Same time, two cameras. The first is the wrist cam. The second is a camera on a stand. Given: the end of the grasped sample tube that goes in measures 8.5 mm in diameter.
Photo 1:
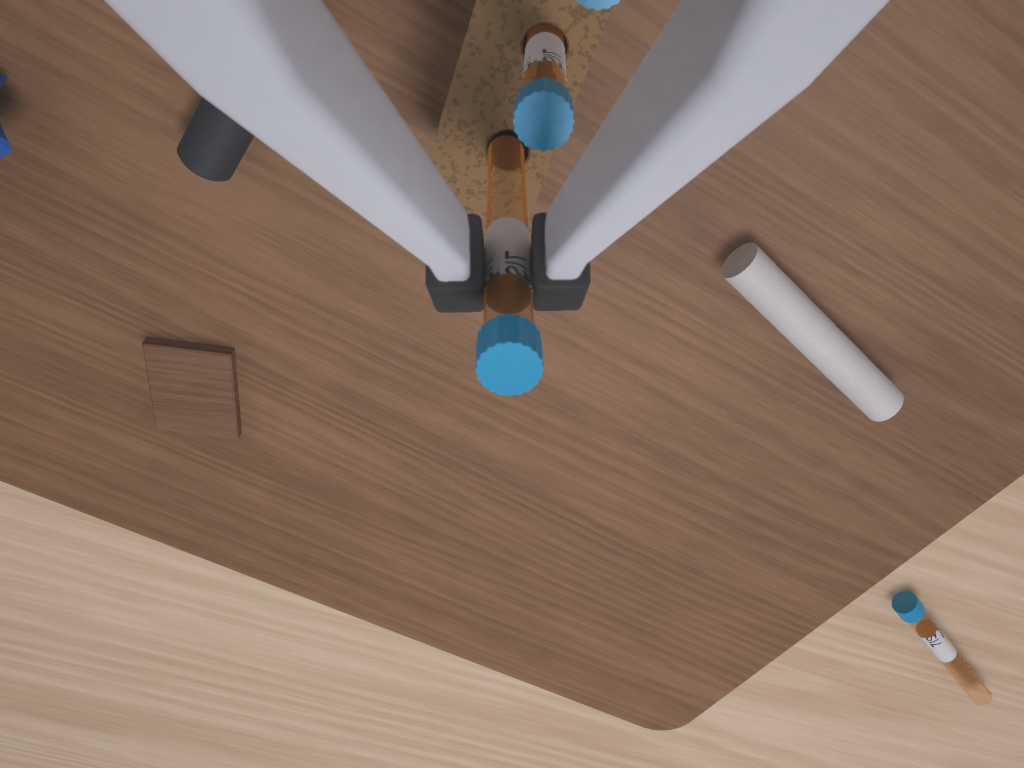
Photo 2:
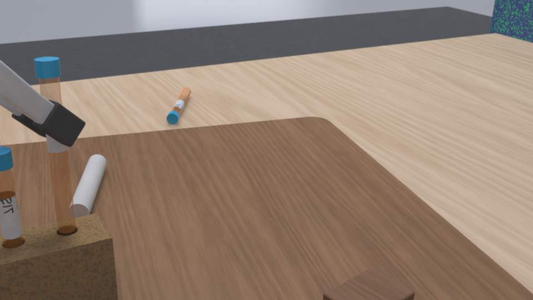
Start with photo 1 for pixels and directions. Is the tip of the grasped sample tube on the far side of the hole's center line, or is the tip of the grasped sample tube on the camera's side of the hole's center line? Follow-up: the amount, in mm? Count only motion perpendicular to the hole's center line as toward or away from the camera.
Camera's side, 0.1 mm
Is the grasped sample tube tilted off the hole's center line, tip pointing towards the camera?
Yes
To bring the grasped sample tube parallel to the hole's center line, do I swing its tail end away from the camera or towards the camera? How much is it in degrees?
Towards, 2 deg
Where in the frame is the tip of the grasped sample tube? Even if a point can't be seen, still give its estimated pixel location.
[505, 151]
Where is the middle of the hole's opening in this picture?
[507, 151]
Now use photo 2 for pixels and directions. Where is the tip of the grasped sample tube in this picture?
[67, 229]
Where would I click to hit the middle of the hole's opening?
[67, 230]
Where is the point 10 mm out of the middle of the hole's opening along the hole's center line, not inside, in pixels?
[64, 212]
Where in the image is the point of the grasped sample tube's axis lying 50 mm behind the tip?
[55, 131]
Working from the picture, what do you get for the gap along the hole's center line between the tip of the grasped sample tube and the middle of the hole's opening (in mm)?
0.4 mm
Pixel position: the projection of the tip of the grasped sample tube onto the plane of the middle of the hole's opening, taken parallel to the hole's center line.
[67, 230]
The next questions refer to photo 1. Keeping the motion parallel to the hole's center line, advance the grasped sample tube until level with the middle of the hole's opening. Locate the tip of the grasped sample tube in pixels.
[505, 150]
